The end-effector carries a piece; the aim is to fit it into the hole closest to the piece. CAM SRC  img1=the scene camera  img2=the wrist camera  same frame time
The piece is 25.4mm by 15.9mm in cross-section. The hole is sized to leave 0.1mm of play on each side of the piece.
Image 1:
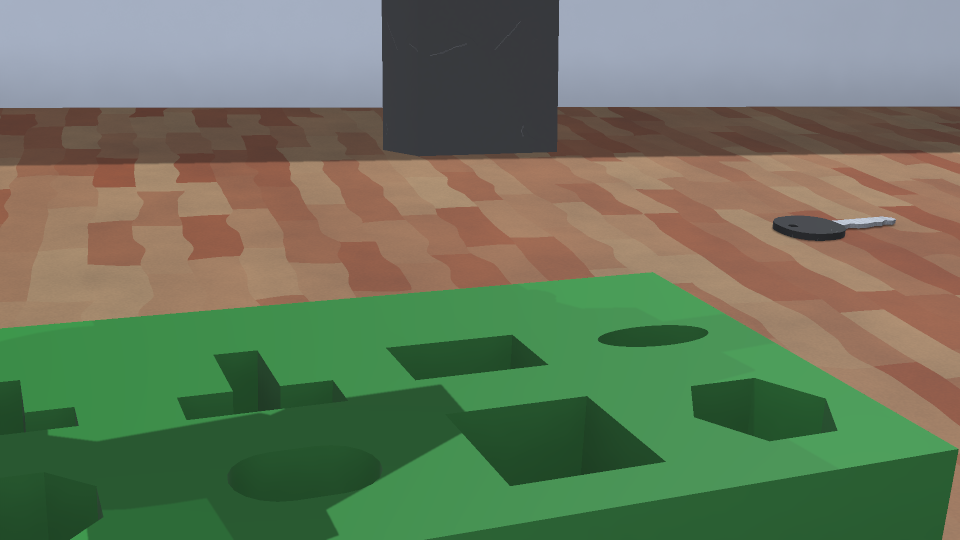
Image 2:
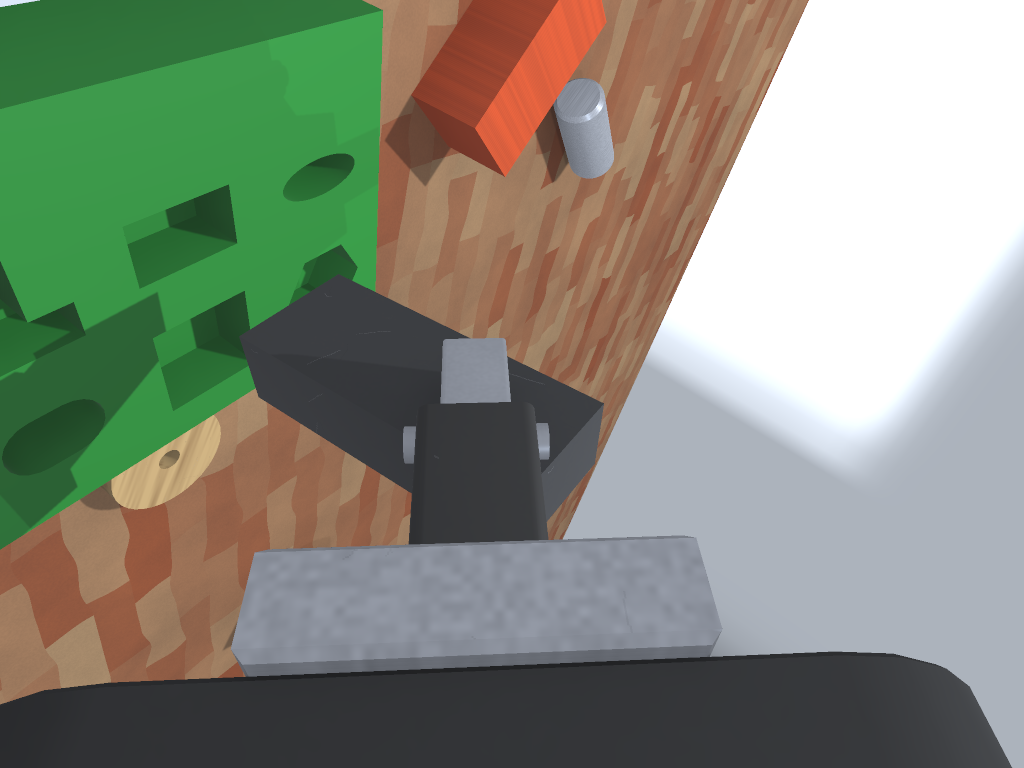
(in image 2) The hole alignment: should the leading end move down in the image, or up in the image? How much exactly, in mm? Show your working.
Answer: Leading end at (299, 334), hole at (184, 235)
Gap along the axis ≈ 38.8 mm
Pushed straight in, it lands at (178, 248)
Its miss has a component of 13.9 px down in the image
Scale that way ≈ 4.52 px/mm
Offset = 13.9 / 4.52 = 3.1 mm
So: 3.1 mm up

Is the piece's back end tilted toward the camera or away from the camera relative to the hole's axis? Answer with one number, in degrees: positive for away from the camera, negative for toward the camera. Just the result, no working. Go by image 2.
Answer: -6

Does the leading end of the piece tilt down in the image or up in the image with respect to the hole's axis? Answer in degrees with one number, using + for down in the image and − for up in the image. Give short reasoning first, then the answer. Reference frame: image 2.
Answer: Leading end at (299, 334)
50 mm back along its center line: (495, 443)
If it were straight, that would be at (489, 471)
The difference has a component of 25.5 px up in the image
At about 5.61 px/mm, that's 25.5 / 5.61 = 4.5 mm
Its back end leans asin(4.5 / 50) = 5° that way, so its leading end points down in the image
So: +5

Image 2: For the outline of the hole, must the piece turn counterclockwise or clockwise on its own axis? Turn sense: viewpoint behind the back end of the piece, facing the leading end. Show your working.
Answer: Across its leading end, its midline runs from (249, 368) to (344, 304)
Matched to the hole, that would run from (248, 365) to (344, 306)
So it's rolled about 3° counterclockwise
So: clockwise
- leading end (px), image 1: (469, 150)
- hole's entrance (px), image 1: (466, 356)
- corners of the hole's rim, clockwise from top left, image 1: (385, 347), (512, 334), (548, 364), (415, 380)
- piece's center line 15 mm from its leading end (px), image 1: (469, 61)
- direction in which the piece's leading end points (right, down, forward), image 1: [0.00, 0.98, 0.17]
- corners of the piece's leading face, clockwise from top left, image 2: (239, 336), (338, 274), (349, 333), (258, 397)
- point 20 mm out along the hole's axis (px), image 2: (245, 278)
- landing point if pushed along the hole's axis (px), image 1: (459, 361)

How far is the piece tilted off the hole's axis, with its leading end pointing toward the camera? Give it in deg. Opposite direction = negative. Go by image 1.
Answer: +8

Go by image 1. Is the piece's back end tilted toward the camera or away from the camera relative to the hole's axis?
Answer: away
